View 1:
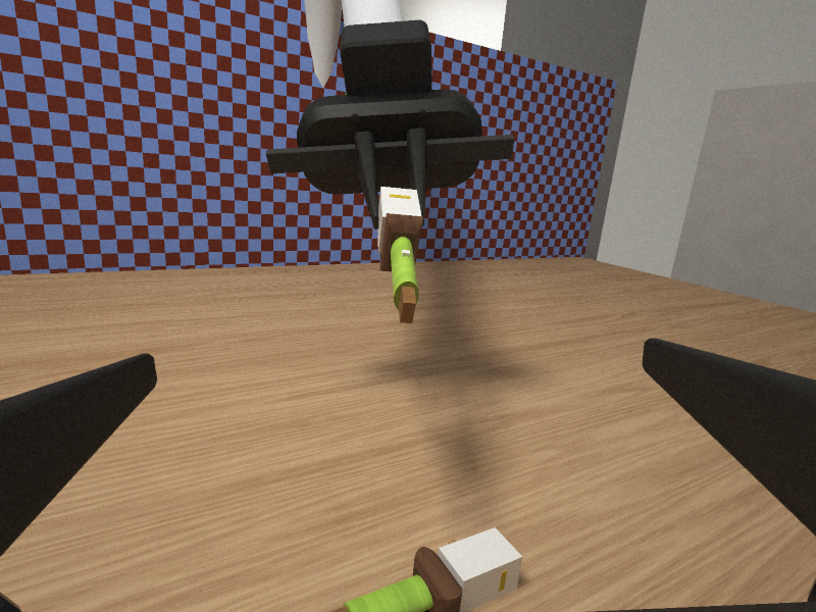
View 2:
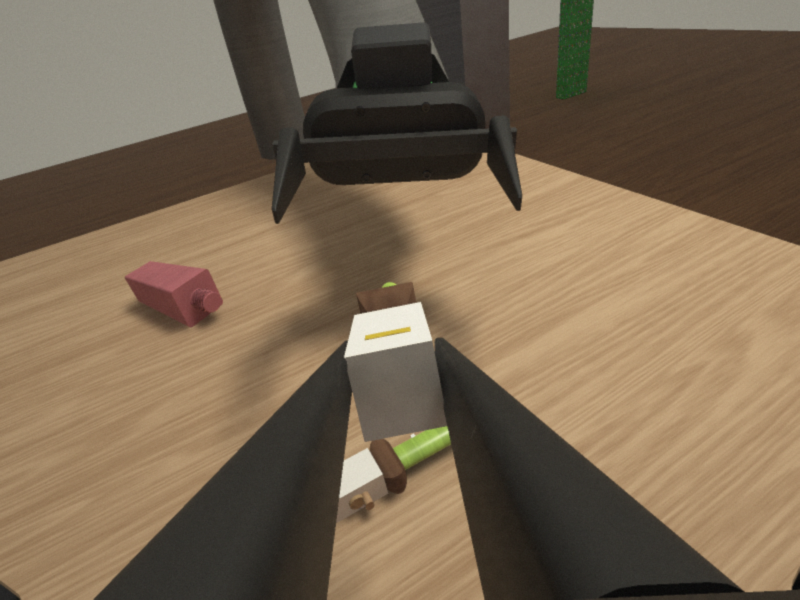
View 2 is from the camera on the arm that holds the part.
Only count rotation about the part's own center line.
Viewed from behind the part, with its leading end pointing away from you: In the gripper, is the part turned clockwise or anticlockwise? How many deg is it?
10° anticlockwise
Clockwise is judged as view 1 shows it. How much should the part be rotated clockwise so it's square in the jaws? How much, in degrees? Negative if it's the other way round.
-10
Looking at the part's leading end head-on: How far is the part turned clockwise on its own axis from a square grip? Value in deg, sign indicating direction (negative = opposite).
10
